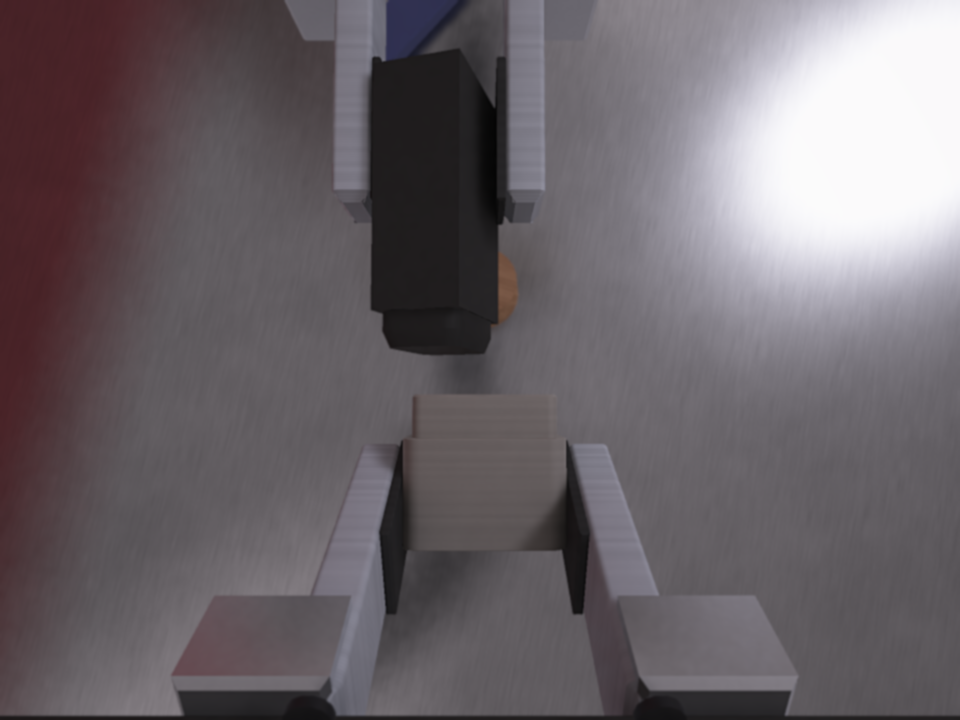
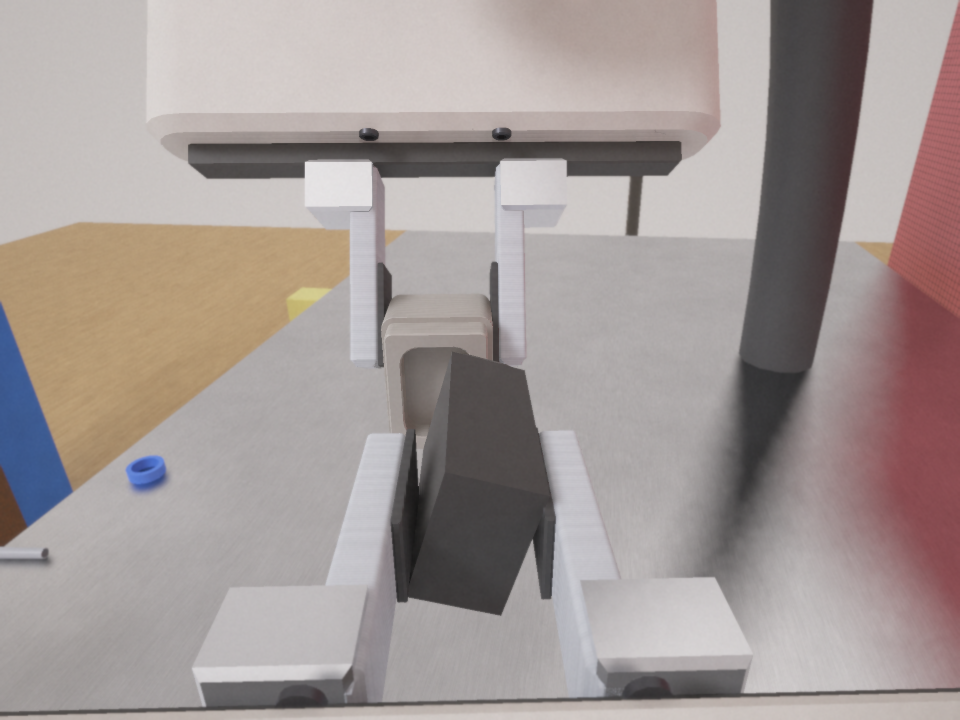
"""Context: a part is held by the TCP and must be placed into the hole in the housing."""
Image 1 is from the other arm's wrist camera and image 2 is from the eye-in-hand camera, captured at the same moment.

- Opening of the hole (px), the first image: (484, 395)
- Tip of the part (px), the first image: (439, 351)
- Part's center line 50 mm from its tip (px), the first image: (440, 97)
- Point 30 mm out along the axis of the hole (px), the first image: (484, 244)
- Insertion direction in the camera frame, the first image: [0.00, 1.00, -0.07]
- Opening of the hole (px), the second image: (437, 394)
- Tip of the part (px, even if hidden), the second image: (472, 397)
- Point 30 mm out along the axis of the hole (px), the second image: (431, 461)
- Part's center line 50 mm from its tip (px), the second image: (474, 542)
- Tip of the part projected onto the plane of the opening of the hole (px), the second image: (472, 381)
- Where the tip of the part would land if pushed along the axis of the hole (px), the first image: (439, 395)
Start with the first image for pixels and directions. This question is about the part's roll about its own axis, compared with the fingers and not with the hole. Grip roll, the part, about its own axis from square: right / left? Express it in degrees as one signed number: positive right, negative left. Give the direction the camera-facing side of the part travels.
-17
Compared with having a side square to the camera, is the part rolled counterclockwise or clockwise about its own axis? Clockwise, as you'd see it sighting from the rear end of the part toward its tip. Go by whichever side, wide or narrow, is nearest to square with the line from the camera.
Clockwise
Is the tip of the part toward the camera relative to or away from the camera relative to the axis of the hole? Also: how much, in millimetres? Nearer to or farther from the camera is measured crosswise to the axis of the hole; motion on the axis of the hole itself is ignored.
Toward, 3 mm
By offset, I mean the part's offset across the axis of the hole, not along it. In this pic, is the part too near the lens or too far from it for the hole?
Too near
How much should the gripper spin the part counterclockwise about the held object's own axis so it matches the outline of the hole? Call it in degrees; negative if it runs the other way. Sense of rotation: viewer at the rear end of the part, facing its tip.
17
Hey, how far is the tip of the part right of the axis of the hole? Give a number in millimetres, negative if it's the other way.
-9
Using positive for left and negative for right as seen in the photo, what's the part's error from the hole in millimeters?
+9 mm
